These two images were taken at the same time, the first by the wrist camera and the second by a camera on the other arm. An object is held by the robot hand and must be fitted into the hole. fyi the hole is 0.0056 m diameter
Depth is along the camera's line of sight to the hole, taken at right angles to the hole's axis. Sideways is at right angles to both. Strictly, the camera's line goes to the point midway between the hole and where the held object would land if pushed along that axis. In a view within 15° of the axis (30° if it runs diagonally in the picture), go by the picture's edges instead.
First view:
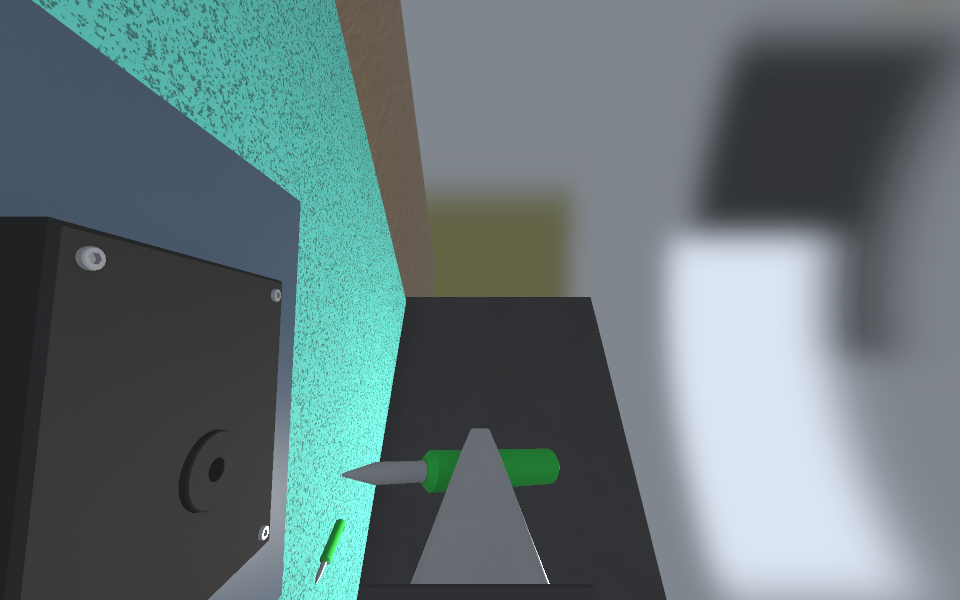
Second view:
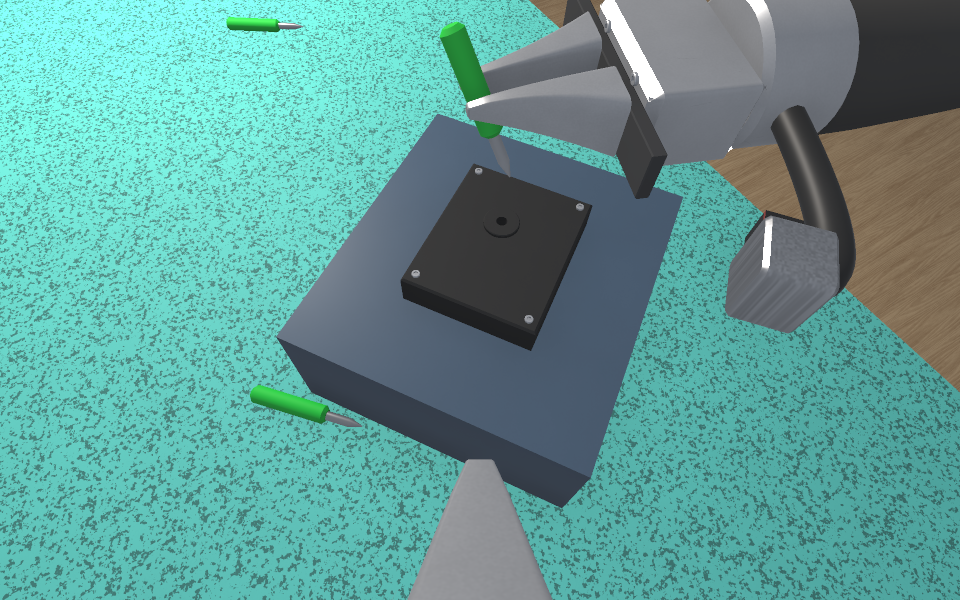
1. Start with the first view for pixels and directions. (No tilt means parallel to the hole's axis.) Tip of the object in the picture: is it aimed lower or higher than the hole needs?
lower
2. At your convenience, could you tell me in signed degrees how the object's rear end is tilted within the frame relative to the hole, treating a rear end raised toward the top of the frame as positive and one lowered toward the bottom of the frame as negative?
+2°
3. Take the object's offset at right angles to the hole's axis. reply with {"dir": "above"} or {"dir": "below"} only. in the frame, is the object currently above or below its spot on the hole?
{"dir": "below"}
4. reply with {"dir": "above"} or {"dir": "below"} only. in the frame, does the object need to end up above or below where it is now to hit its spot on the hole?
{"dir": "above"}
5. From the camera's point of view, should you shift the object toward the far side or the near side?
The far side
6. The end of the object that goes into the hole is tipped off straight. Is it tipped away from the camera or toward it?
toward
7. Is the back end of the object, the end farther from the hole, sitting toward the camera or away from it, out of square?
Away from it
